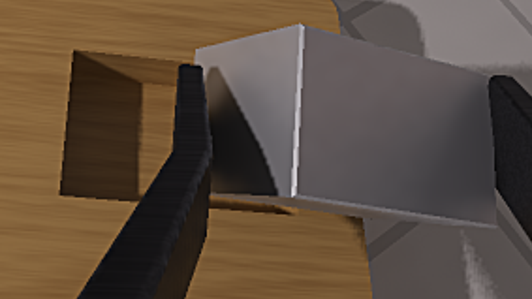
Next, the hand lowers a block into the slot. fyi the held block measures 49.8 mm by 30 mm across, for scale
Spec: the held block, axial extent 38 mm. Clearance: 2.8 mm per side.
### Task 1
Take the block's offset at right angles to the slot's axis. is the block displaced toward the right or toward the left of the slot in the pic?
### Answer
toward the right
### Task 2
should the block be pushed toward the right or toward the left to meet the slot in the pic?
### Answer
toward the left
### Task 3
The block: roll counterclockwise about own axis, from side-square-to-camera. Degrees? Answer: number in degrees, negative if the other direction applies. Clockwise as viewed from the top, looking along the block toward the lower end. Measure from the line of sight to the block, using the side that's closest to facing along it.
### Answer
-11.0
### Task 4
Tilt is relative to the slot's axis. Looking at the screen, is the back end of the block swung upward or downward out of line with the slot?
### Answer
downward
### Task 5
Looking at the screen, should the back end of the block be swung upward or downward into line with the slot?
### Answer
upward
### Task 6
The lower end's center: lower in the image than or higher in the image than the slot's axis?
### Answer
Lower
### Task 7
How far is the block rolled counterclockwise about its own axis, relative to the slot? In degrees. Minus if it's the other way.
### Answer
0.0
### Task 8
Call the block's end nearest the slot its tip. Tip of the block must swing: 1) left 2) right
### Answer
2
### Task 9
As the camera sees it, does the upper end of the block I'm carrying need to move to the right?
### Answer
No
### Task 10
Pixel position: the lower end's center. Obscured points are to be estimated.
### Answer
[280, 136]
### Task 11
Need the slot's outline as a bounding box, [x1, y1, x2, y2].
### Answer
[59, 49, 298, 215]
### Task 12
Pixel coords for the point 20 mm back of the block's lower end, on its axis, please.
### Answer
[340, 132]
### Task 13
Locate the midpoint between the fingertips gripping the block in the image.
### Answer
[340, 112]
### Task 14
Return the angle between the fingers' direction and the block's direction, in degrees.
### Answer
44.8
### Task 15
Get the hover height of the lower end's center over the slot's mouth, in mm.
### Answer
11
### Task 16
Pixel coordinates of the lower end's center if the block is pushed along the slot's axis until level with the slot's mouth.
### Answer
[265, 152]
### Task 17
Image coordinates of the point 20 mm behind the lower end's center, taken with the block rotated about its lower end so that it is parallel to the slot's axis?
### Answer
[311, 103]
